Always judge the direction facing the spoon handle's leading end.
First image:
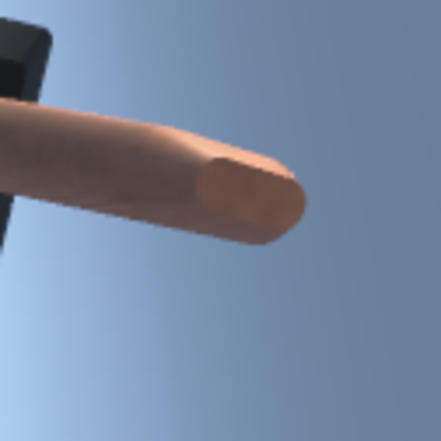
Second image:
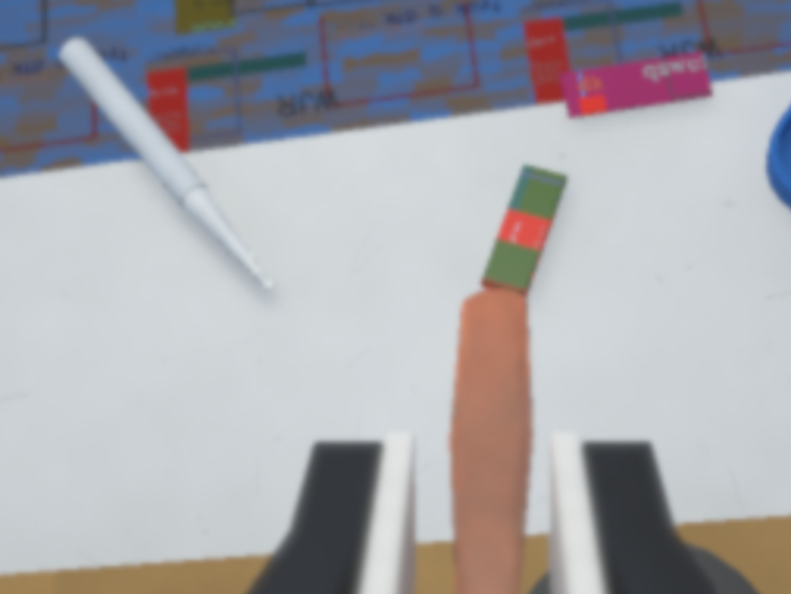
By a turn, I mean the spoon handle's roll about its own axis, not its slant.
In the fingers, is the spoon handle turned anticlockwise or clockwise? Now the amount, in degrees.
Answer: Clockwise, 3.7°
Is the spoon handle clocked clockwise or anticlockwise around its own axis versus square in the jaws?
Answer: Clockwise
